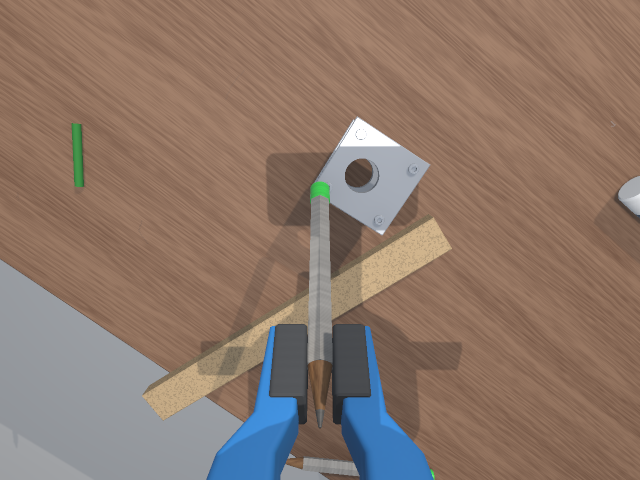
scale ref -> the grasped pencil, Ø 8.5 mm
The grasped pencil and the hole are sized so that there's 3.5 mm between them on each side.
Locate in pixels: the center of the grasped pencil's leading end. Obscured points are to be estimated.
(320, 187)
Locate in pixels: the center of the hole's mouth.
(362, 175)
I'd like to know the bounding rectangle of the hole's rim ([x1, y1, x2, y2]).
[344, 158, 379, 193]
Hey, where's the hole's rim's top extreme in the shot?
(362, 158)
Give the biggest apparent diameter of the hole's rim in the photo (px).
35 px
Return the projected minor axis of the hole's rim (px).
34 px
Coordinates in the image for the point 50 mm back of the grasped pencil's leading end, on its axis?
(320, 274)
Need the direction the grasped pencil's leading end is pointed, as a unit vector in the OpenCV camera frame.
[0.00, -0.71, 0.71]
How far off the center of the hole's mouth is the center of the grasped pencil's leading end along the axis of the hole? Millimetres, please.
Hard to tell when looking along the axis: about 0 to 15 mm. A look from the side would help.
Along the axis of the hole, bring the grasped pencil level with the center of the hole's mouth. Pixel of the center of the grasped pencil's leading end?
(320, 186)
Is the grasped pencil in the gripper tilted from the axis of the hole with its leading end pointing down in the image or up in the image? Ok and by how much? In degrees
up, 31°
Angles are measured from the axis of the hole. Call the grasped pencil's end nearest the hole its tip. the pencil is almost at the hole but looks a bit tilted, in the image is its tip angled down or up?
its tip is angled up.
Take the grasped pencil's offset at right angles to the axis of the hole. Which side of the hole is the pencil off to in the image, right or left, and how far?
Left, 18.8 mm
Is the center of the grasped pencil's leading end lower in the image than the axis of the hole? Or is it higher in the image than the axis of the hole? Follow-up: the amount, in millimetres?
lower, 4.9 mm
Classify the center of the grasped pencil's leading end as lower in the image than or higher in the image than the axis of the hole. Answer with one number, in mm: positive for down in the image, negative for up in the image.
+4.9
